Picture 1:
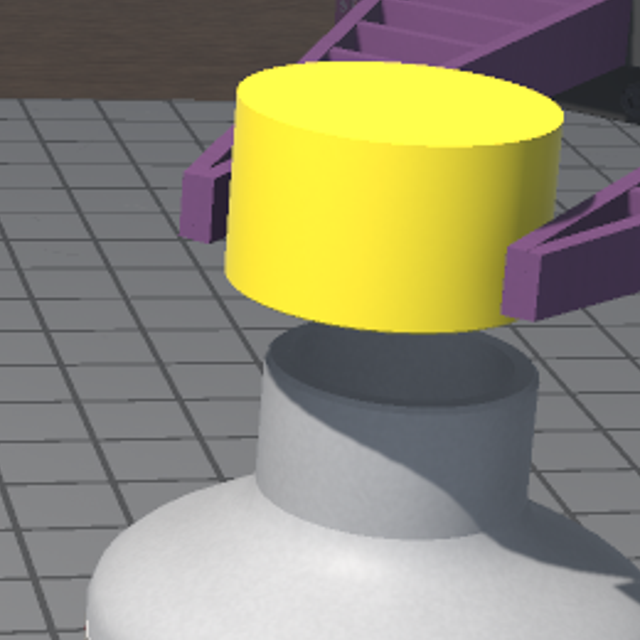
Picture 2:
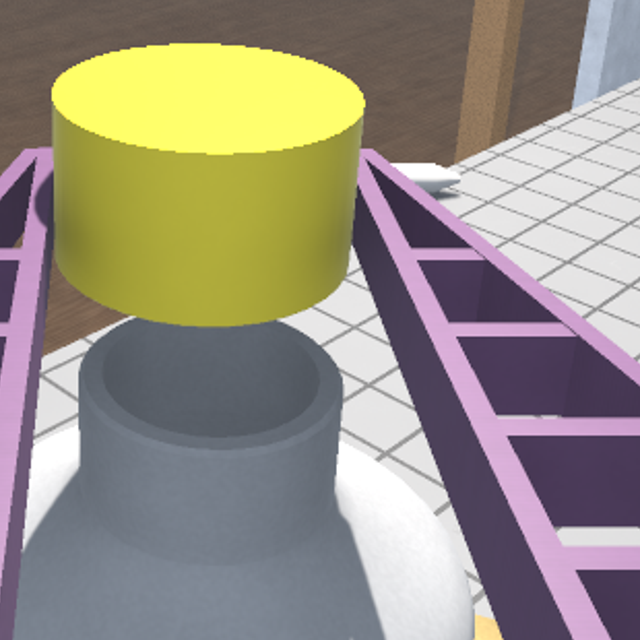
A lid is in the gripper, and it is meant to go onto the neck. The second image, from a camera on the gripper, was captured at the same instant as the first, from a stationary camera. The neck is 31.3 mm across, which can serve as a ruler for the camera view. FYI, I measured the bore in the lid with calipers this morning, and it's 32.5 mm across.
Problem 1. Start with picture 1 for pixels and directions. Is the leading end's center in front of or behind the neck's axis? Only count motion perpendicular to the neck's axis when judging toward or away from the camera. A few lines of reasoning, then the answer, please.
Picture 1: leading end at (385, 281), neck at (402, 359)
Picture 2: leading end at (200, 251), neck at (210, 371)
Let g be the gap along the axis, d the offset away from picture 1's camera, and s the offset to the right in picture 1
s ≈ -2.7 mm
In picture 1 it looks 8.3 mm out along the axis: 0.94 g + 0.34 d = 8.3
In picture 2 it looks 14.2 mm out along the axis: 0.84 g - 0.47 d - 0.28 s = 14.2
Solving: g = 11.6 mm, d = -7.8 mm
=> in front

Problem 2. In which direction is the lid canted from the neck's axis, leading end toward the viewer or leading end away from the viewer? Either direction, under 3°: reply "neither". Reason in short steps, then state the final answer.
If it were straight, the lid would be seen about 72° from end-on
It's seen about 72° from end-on
Its tail end leans 72 - 72 = 0°
=> neither
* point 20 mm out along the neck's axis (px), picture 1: (417, 190)
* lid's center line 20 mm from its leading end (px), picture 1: (400, 105)
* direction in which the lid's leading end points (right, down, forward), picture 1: [-0.08, 0.96, 0.26]
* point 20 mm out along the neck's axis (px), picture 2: (216, 219)
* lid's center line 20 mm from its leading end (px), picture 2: (206, 95)
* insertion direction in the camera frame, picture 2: [0.00, 0.92, 0.40]
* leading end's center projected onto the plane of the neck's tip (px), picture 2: (197, 334)
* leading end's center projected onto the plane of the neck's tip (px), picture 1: (376, 381)
